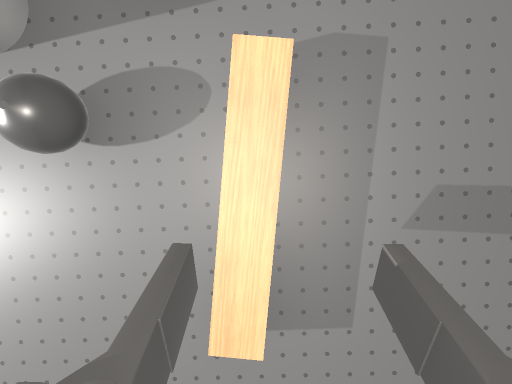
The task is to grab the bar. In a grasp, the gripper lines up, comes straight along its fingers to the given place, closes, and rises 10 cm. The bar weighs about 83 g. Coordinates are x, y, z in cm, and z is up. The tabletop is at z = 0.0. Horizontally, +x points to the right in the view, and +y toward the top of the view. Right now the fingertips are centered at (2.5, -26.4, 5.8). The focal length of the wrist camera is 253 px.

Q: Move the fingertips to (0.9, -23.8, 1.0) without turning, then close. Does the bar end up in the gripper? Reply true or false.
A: true
